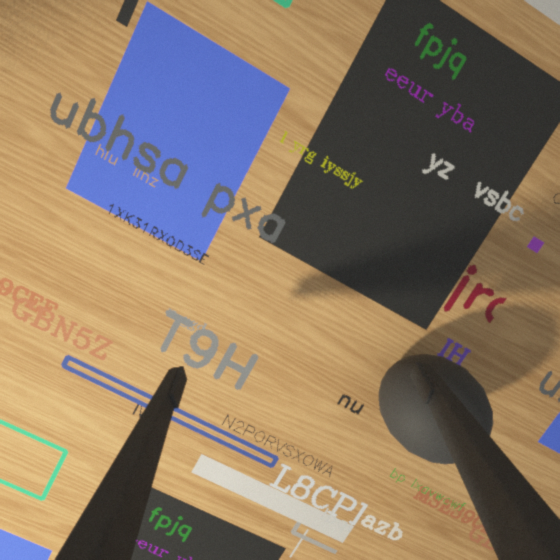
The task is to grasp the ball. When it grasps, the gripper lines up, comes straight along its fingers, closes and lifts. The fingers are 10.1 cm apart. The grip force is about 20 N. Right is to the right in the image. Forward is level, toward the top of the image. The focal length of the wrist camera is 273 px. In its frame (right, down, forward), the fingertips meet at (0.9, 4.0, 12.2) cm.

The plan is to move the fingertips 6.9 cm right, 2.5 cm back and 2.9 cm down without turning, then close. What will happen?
It's held firmly, and lifts cleanly.
